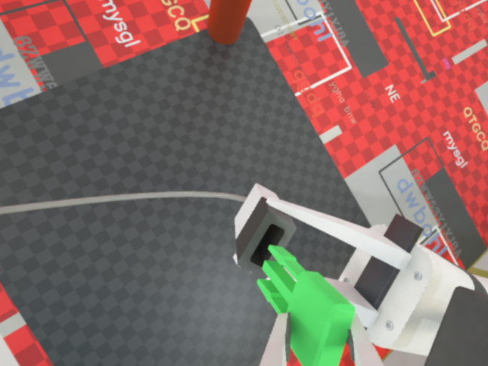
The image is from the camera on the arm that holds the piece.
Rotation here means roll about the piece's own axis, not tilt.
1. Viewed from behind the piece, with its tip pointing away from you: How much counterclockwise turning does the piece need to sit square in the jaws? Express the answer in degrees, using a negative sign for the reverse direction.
25.6
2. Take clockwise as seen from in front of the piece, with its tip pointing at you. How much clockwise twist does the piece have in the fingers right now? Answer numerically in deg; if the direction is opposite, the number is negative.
-25.6
